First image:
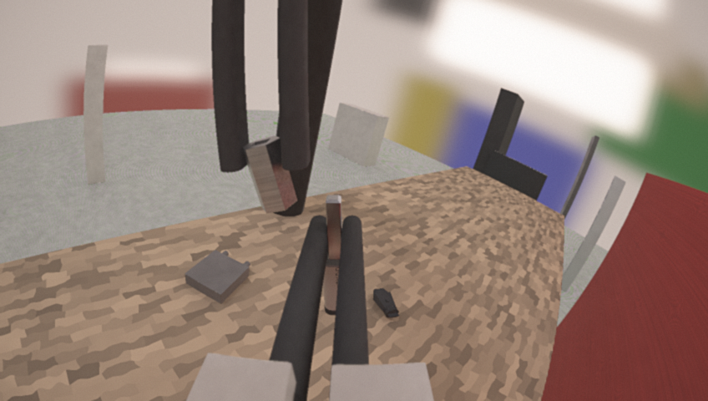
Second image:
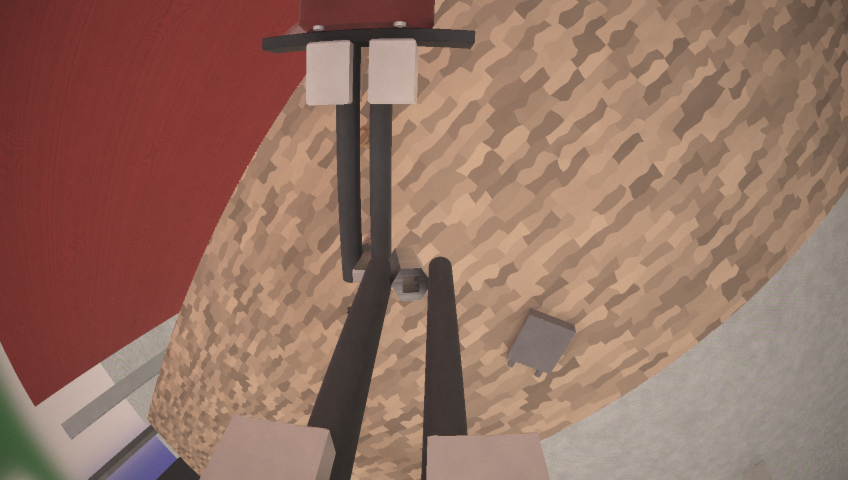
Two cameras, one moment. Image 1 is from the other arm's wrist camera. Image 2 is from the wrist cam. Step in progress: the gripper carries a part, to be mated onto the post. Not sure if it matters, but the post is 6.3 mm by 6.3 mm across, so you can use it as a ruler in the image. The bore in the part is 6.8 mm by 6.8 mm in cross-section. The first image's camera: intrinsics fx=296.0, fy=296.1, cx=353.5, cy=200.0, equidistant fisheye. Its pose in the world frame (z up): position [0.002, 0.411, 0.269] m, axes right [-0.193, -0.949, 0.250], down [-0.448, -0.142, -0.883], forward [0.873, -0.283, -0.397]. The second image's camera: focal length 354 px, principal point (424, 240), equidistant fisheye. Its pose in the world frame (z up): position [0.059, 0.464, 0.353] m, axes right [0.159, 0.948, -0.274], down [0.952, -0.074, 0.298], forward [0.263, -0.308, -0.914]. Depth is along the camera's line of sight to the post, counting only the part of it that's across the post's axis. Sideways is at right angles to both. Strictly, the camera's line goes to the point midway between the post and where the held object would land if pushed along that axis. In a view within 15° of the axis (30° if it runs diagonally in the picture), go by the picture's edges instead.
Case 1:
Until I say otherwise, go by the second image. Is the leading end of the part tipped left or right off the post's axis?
Left
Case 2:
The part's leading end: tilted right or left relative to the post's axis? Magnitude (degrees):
10 degrees left
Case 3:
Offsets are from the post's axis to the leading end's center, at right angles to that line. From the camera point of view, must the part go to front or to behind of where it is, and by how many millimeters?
To behind, 16.0 mm
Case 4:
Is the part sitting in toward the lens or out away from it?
in
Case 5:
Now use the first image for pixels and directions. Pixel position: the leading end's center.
(279, 204)
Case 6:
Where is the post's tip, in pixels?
(333, 197)
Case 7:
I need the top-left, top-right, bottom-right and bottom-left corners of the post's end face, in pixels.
(327, 194), (339, 194), (339, 199), (326, 199)
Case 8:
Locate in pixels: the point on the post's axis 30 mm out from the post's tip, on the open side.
(331, 126)
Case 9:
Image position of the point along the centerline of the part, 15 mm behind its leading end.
(268, 169)
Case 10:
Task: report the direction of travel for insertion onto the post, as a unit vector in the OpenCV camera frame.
[0.00, 0.89, 0.46]
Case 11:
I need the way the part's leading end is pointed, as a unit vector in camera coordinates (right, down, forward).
[0.18, 0.88, 0.44]
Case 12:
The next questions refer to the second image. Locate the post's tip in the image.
(358, 277)
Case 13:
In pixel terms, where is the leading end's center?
(403, 261)
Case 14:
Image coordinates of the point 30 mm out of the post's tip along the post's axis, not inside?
(344, 305)
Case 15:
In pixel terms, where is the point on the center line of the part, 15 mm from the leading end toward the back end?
(407, 274)
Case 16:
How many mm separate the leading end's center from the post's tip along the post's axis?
1.5 mm
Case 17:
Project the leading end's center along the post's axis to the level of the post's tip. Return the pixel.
(404, 260)
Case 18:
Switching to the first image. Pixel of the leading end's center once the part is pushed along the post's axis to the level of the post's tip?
(279, 207)
